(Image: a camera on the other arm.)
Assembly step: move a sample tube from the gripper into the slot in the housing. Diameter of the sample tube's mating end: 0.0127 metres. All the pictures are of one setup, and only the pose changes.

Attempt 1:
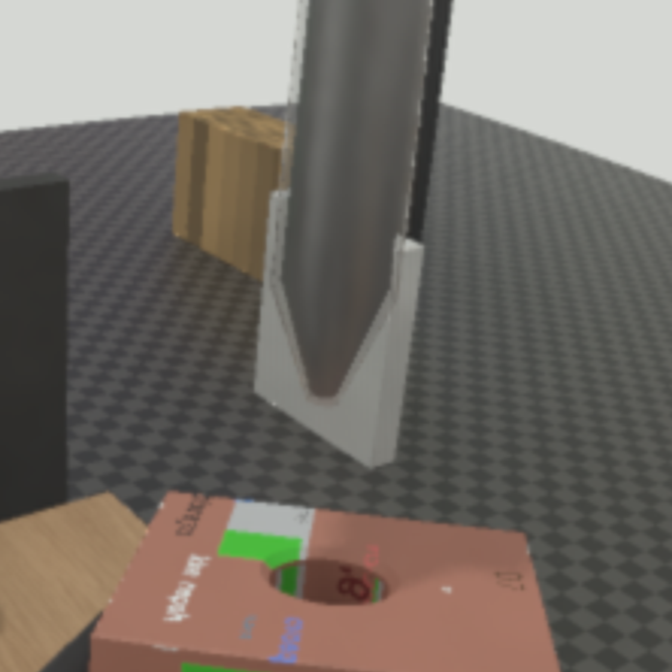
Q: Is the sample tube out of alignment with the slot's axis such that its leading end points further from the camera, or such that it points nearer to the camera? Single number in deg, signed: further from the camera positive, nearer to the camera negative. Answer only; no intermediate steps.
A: 0
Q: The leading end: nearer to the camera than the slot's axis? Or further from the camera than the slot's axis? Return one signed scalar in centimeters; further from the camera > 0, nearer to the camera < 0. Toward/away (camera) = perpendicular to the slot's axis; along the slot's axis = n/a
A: -0.39
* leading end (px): (322, 401)
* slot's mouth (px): (330, 574)
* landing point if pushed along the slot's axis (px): (302, 586)
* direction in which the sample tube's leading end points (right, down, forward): [-0.10, 0.95, 0.30]

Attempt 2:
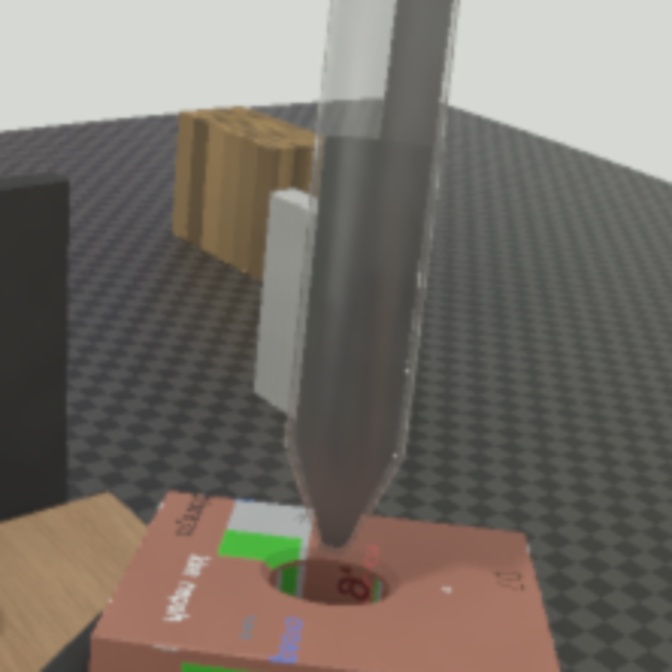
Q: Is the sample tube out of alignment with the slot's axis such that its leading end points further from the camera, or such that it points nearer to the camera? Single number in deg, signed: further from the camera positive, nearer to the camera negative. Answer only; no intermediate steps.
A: 0
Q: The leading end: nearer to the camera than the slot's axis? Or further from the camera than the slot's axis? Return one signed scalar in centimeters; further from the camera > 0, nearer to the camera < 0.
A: 0.00
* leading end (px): (333, 549)
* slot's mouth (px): (330, 574)
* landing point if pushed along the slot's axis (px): (330, 574)
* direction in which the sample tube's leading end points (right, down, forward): [-0.10, 0.95, 0.30]

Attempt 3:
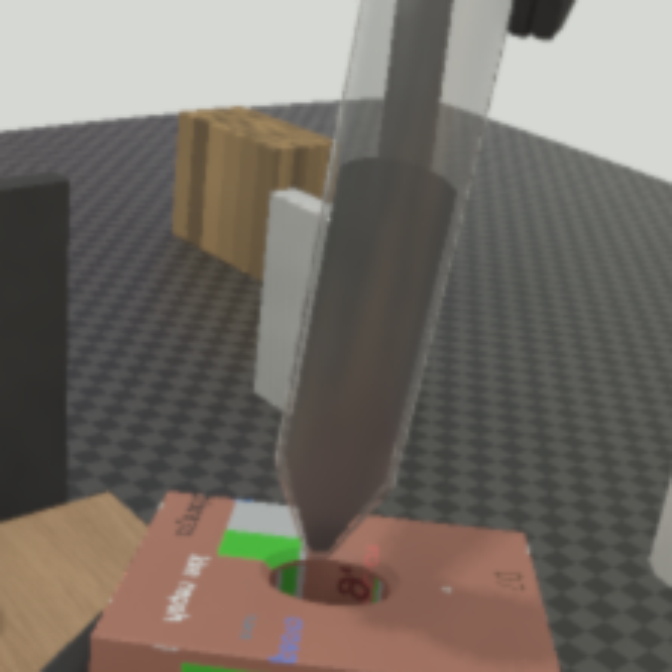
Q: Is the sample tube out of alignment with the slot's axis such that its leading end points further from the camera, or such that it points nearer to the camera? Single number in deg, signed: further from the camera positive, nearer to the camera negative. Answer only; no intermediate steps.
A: +18
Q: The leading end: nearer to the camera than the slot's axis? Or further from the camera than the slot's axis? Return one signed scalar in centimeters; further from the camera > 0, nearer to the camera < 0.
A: +0.06
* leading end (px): (317, 550)
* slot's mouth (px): (330, 574)
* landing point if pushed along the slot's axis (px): (315, 570)
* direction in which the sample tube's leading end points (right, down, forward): [-0.17, 0.80, 0.57]

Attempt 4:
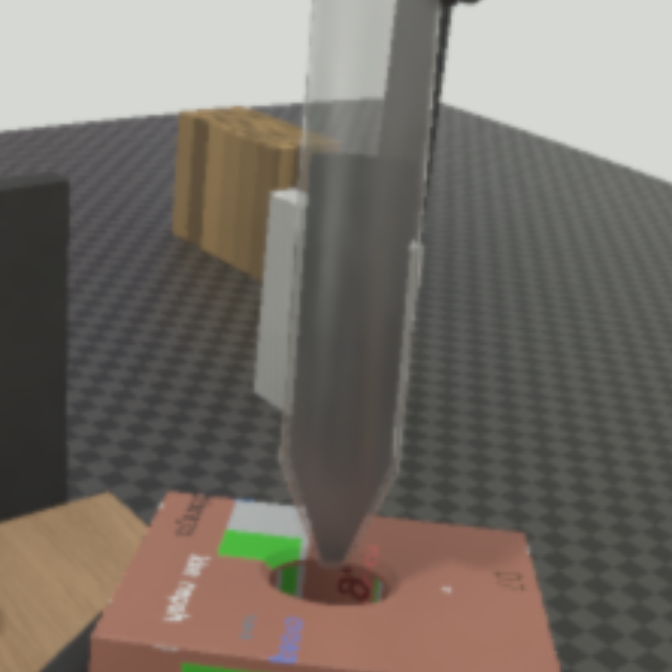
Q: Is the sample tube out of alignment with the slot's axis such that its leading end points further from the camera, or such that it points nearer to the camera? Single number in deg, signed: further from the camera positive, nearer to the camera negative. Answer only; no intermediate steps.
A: -1
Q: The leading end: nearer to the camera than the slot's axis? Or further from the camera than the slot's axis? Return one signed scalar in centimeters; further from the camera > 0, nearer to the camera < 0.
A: 0.00
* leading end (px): (331, 563)
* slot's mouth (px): (330, 574)
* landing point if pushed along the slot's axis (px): (330, 574)
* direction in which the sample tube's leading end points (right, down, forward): [-0.07, 0.95, 0.29]

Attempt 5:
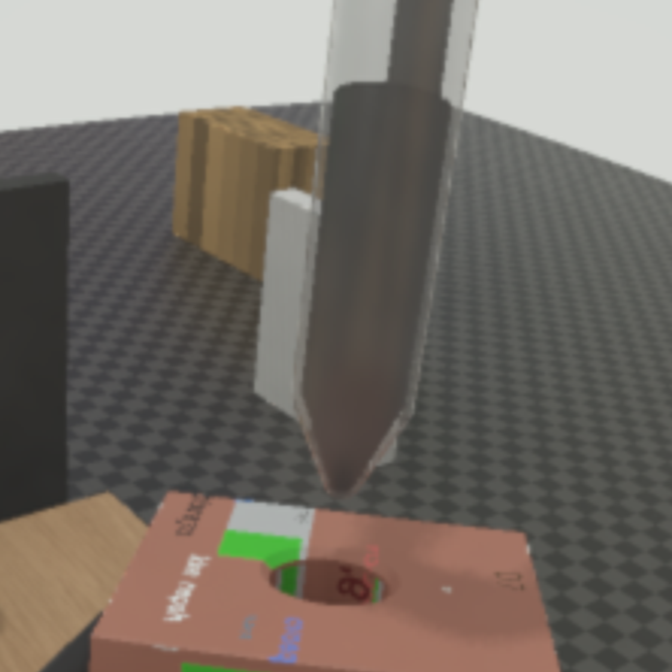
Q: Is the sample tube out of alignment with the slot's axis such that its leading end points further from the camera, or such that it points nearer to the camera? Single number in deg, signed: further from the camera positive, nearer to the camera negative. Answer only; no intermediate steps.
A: +16
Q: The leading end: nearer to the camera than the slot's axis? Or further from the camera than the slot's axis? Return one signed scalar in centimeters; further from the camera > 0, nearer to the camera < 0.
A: +0.16
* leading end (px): (340, 490)
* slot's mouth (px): (330, 574)
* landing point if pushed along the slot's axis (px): (331, 568)
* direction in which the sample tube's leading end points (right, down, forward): [-0.10, 0.83, 0.55]

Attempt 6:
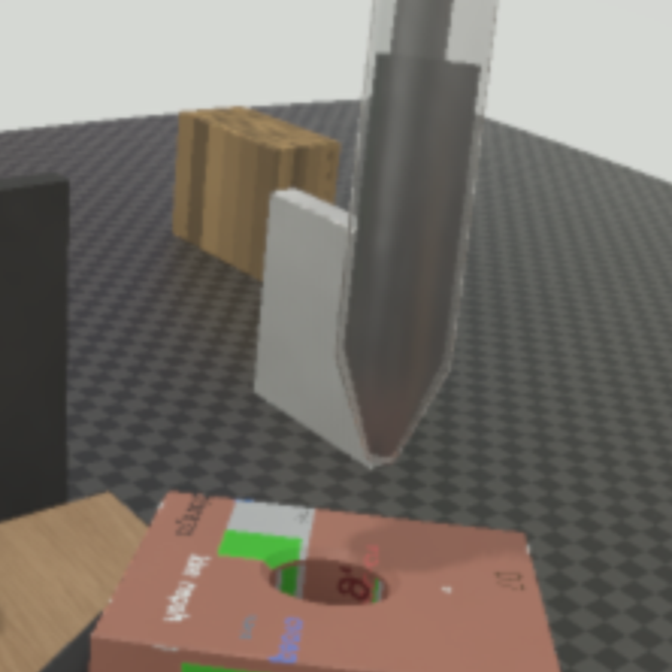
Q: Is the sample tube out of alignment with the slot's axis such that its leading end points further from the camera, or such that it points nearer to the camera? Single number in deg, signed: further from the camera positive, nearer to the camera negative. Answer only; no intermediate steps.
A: +2
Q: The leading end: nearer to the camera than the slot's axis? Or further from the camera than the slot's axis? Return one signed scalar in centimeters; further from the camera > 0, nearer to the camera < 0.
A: +0.55
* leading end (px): (380, 459)
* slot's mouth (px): (330, 574)
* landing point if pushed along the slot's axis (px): (367, 559)
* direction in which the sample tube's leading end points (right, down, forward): [-0.10, 0.94, 0.33]
